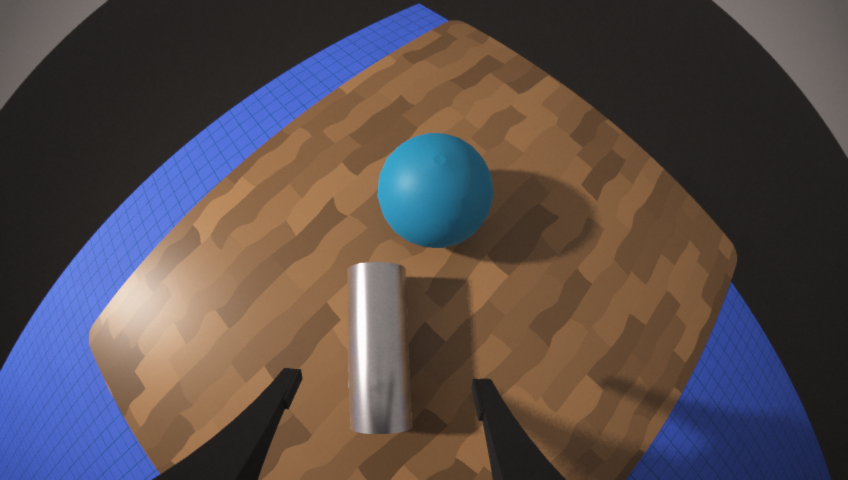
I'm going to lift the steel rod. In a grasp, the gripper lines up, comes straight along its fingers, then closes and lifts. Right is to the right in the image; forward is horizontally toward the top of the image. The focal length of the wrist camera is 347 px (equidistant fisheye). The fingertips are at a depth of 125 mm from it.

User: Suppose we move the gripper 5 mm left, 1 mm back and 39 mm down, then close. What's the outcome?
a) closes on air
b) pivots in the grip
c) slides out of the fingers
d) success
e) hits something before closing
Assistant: d

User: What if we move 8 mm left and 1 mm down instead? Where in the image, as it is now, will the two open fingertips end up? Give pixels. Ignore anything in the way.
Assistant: (283, 371) and (451, 383)

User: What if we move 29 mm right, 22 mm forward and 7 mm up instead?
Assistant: (374, 322) and (546, 324)

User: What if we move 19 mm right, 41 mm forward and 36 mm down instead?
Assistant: (363, 292) and (494, 297)

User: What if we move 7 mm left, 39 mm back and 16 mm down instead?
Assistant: (299, 453) and (450, 464)

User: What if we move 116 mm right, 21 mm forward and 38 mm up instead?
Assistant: (632, 305) and (744, 297)

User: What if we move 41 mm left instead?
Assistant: (215, 362) and (366, 382)
